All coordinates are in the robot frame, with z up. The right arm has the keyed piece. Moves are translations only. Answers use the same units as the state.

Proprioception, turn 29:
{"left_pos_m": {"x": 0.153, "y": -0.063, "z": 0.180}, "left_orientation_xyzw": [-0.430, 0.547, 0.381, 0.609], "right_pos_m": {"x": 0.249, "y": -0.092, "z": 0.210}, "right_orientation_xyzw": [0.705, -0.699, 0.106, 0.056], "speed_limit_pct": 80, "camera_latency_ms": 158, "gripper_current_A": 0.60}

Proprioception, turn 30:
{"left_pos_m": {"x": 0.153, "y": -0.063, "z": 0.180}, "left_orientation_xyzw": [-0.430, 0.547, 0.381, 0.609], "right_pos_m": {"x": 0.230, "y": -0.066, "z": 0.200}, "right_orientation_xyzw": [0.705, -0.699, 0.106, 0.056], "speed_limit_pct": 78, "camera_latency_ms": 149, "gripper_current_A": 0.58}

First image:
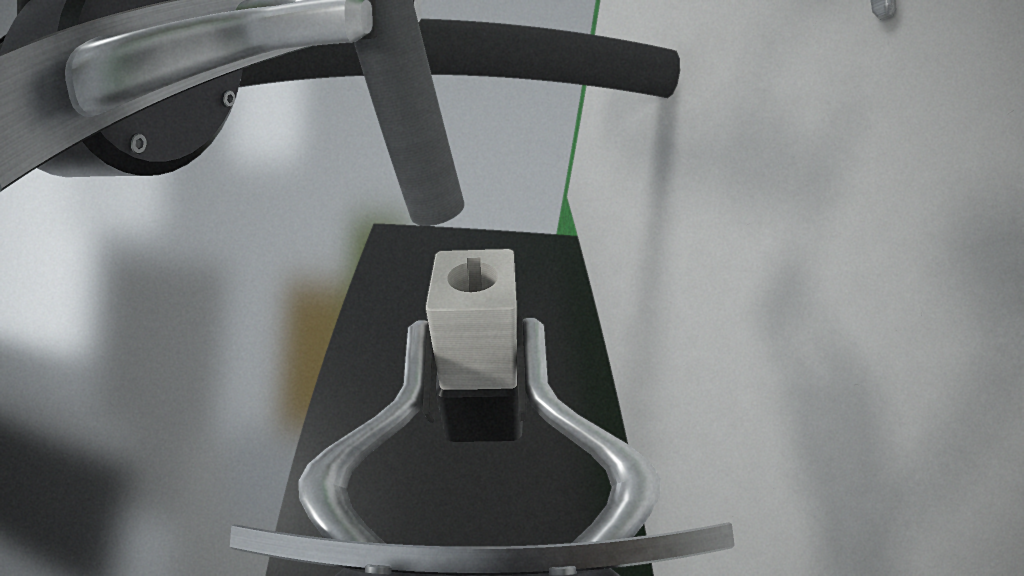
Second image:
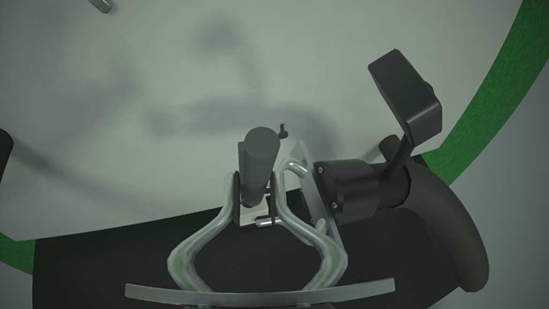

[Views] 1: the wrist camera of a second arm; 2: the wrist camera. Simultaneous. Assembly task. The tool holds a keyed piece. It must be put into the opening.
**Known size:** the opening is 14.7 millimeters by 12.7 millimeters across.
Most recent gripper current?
0.58 A
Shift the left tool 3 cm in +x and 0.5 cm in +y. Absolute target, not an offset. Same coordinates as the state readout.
{"x": 0.183, "y": -0.058, "z": 0.180}
